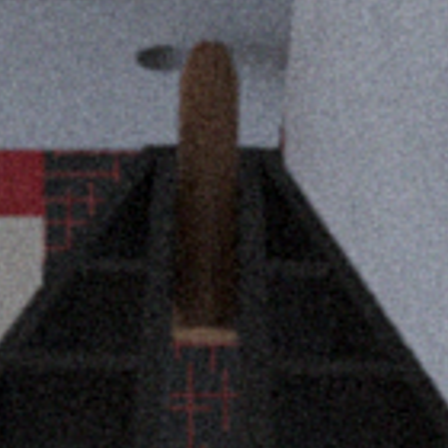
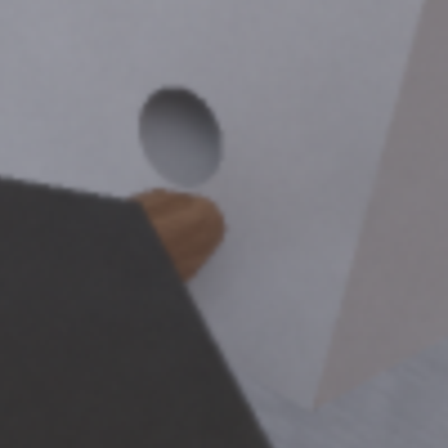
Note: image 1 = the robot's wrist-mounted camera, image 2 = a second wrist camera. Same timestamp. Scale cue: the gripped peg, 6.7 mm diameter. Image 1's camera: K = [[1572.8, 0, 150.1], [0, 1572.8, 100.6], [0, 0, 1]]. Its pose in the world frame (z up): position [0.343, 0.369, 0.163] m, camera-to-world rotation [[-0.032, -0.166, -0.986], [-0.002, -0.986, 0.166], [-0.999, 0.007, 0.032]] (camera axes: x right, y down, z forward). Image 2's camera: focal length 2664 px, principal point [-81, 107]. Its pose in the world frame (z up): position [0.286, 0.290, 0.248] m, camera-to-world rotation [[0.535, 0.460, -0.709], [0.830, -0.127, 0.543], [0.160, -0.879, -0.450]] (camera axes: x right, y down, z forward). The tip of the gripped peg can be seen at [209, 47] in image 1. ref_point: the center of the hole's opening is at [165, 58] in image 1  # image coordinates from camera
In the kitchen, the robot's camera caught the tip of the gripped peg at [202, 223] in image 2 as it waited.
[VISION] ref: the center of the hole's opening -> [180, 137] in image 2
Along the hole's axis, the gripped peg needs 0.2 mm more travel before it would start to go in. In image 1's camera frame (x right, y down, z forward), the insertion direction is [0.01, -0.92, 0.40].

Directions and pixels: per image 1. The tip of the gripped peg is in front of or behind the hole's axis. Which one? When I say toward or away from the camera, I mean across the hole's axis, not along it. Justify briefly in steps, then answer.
Image 1: tip at [209, 47], hole at [165, 58]
Image 2: tip at [202, 223], hole at [180, 137]
Let g be the gap along the axis, d the offset away from image 1's camera, and s the offset to the right in image 1
s ≈ 5.0 mm
In image 1 it looks -1.3 mm out along the axis: 0.9 g + 0.43 d - 0.01 s = -1.3
In image 2 it looks 6.0 mm across the axis (down is positive): -0.69 d + 0.73 s = 6.0
Solving: g = 0.2 mm, d = -3.4 mm
So: In front
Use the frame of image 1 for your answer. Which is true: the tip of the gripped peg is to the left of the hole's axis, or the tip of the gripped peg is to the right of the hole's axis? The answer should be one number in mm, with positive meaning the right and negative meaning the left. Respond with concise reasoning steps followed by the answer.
Tip at [209, 47], hole at [165, 58]
Gap along the axis ≈ 0.2 mm
Pushed straight in, it lands at [209, 45]
Its miss has a component of 44.2 px to the right
Scale that way ≈ 8.88 px/mm
Offset = 44.2 / 8.88 = 5.0 mm
So: 5.0
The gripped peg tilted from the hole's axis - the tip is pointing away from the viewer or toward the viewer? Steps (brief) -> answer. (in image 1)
If it were straight, the gripped peg would be seen about 64° from end-on
It's seen about 67° from end-on
Its tail end leans 67 - 64 = 3° away from the viewer, so its tip points toward the viewer
So: Toward
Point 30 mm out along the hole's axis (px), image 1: [165, 314]
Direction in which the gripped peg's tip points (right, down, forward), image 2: [0.70, -0.20, 0.69]
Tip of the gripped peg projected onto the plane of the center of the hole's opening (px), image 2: [204, 222]
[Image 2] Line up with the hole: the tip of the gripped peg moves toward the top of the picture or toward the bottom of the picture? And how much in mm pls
6.0 mm up
